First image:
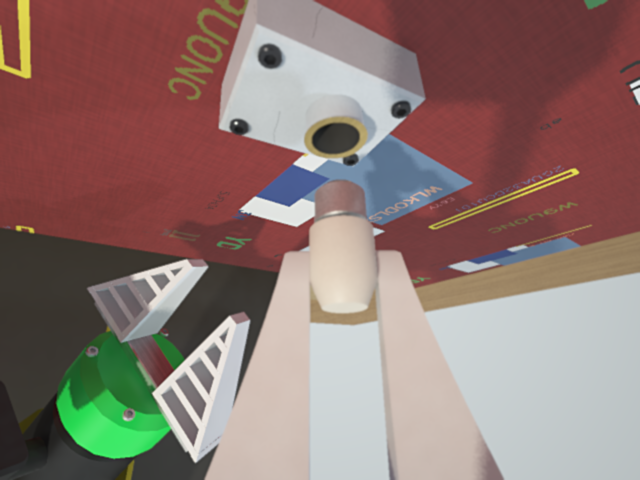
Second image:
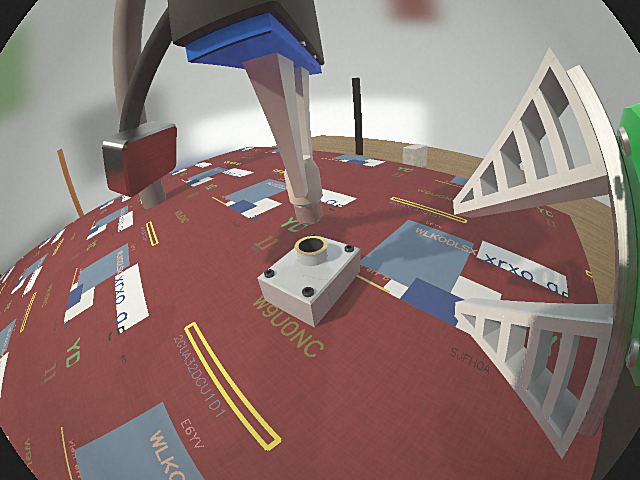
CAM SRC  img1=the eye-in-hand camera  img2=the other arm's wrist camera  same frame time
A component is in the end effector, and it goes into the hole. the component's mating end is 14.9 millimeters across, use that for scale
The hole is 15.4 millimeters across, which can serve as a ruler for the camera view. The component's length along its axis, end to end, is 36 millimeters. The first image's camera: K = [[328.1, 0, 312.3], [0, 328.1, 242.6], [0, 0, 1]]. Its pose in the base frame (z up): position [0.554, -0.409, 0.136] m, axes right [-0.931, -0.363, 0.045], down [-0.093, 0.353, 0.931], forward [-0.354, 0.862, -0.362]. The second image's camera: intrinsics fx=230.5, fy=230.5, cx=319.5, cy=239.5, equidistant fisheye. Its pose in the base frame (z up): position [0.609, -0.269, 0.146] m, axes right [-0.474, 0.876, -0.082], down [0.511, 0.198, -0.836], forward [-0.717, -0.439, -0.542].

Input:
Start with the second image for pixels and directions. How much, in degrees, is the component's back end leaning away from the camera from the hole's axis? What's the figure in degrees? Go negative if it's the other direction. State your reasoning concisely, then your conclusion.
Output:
If it were straight, the component would be seen about 62° from end-on
It's seen about 61° from end-on
Its back end leans 62 - 61 = 1° towards the camera, so its tip points away from the camera
So: -1
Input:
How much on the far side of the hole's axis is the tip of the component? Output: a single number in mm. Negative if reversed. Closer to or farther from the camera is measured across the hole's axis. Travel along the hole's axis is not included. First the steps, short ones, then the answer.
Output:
The second image: tip at [310, 219], hole at [311, 244]
The first image: tip at [339, 189], hole at [335, 139]
Let g be the gap along the axis, d the offset away from the second image's camera, and s the offset to the right in the second image
s ≈ 1.4 mm
In the second image it looks 14.2 mm out along the axis: 0.83 g + 0.56 d = 14.2
In the first image it looks -0.2 mm across the axis (right is positive): 1.0 d + 0.1 s = -0.2
Solving: g = 17.3 mm, d = -0.3 mm
So: -0.3
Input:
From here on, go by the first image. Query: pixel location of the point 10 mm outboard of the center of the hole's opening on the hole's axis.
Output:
[337, 166]
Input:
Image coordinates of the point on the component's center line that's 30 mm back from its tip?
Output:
[343, 285]
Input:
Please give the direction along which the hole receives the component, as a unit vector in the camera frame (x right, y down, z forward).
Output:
[-0.04, -0.93, 0.36]
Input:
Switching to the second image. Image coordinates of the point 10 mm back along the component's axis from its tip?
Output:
[307, 203]
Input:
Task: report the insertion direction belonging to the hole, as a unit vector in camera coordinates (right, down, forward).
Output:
[0.08, 0.84, 0.54]
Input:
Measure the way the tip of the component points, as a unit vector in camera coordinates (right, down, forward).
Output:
[0.14, 0.81, 0.57]
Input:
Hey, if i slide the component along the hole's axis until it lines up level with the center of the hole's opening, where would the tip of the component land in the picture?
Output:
[313, 244]
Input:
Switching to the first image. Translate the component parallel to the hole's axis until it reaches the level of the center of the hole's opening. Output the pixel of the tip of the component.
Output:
[335, 142]
